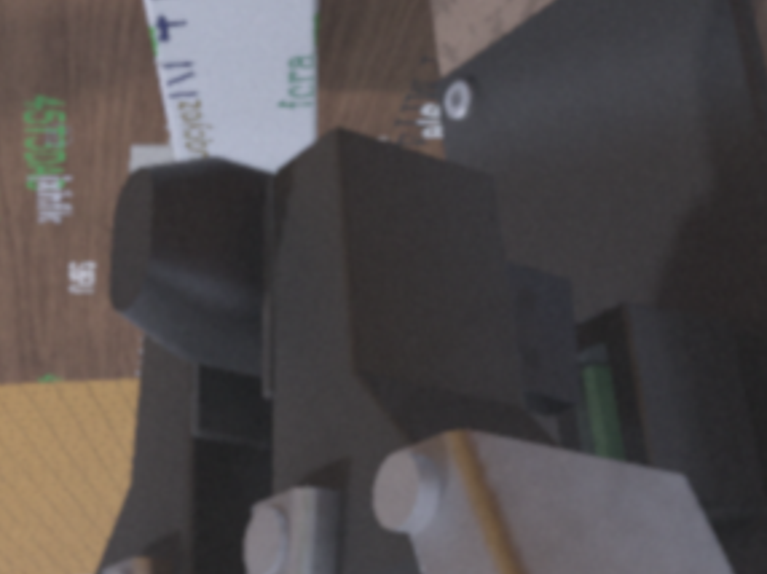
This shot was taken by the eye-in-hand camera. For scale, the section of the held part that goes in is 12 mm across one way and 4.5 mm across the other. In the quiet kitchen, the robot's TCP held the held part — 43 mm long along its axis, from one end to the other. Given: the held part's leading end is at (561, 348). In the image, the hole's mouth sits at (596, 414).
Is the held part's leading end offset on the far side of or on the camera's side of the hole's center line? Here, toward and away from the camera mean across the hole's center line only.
far side

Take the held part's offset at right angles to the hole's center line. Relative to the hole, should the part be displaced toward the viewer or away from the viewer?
Toward the viewer

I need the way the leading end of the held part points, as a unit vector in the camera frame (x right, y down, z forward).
[0.84, 0.22, 0.50]

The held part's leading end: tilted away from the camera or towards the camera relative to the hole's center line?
towards

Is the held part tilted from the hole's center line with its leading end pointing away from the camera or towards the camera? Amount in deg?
towards, 4°

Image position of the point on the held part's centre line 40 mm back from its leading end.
(165, 247)

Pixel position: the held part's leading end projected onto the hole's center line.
(571, 411)

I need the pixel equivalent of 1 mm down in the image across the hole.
11.2

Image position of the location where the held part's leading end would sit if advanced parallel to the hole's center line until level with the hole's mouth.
(586, 352)

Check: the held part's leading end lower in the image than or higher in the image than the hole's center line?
higher

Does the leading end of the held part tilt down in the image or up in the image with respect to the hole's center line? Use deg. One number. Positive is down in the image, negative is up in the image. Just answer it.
4

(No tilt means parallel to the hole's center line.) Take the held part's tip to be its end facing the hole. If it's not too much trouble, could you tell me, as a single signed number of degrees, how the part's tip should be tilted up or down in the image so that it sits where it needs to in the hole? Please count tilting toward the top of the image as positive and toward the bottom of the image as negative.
+4°

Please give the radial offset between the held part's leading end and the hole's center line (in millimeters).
5.9 mm
